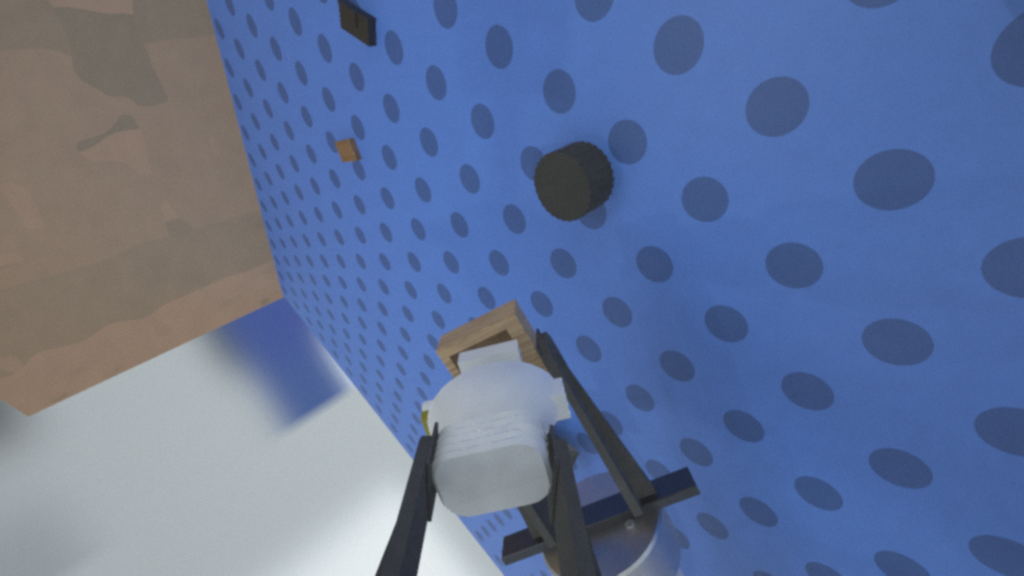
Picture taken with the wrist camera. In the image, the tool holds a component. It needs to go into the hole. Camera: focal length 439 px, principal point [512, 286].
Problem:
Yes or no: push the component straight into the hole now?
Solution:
No. Turn the component 14° counterclockwise, as seen from its tail end. Then guide it straight in.
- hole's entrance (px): [493, 368]
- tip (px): [495, 369]
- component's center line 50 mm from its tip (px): [493, 447]
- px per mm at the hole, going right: 2.2
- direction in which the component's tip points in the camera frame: [-0.02, -0.35, 0.94]
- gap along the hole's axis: 2 mm
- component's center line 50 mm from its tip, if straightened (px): [488, 449]
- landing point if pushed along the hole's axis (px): [496, 367]
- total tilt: 2°
